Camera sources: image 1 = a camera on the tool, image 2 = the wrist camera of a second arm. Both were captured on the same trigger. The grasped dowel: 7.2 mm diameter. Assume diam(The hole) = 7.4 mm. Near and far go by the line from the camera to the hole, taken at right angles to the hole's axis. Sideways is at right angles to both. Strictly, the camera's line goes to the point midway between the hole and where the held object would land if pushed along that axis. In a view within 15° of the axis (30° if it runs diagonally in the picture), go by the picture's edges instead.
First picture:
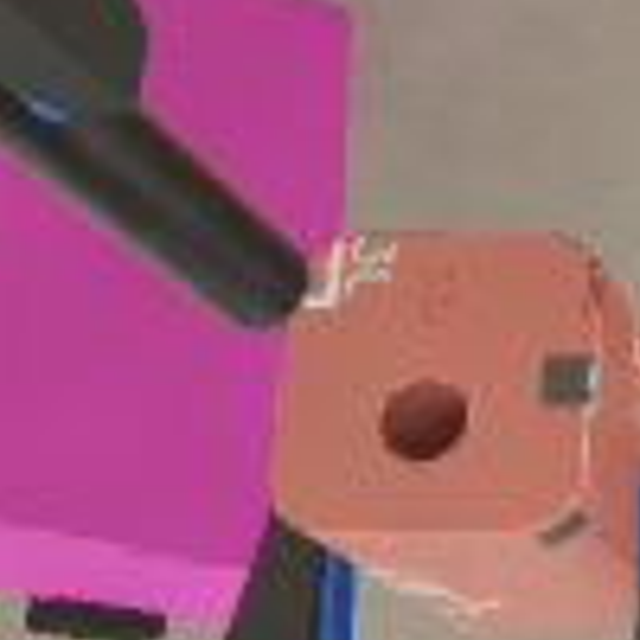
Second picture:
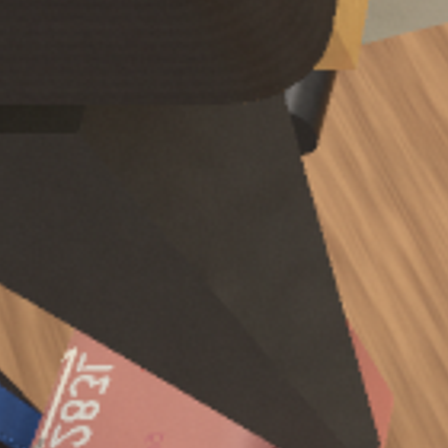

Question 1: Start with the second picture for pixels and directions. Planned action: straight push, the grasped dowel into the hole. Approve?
Yes. It's lined up and straight, so slide it straight in.
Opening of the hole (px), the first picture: (422, 418)
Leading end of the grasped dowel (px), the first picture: (259, 283)
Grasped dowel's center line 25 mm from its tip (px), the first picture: (80, 134)
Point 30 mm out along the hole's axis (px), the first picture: (274, 295)
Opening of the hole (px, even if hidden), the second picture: (231, 331)
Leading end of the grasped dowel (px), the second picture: (288, 133)
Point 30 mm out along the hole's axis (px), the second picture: (284, 146)
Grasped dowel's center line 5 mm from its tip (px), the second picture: (296, 105)
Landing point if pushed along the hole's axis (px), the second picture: (231, 331)
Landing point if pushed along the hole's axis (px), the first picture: (422, 418)
